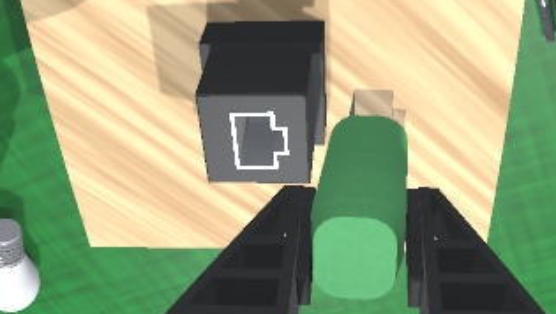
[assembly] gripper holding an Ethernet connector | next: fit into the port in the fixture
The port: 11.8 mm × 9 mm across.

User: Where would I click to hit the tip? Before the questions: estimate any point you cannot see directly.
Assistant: (373, 120)
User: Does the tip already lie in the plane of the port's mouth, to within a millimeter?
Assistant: no
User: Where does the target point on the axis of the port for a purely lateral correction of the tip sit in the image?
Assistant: (250, 161)
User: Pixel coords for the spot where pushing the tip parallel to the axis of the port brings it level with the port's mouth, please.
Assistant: (373, 100)
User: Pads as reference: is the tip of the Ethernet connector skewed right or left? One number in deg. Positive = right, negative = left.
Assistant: +3.2
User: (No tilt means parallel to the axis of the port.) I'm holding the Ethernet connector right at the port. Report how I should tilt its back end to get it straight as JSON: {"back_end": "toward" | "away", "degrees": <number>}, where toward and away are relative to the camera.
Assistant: {"back_end": "away", "degrees": 12.4}
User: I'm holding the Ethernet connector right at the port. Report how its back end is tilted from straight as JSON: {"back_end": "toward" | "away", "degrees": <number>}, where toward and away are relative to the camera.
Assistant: {"back_end": "toward", "degrees": 12.4}
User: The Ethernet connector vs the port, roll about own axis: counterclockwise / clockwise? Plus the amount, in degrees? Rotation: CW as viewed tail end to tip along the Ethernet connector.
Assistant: 0.0 degrees
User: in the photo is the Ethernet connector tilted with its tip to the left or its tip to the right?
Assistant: right
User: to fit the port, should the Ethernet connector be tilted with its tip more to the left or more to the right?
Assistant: left
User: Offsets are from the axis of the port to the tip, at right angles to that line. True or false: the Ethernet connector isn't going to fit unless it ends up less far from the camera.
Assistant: False
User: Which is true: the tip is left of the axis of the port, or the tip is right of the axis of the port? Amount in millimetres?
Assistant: 21.0 mm right
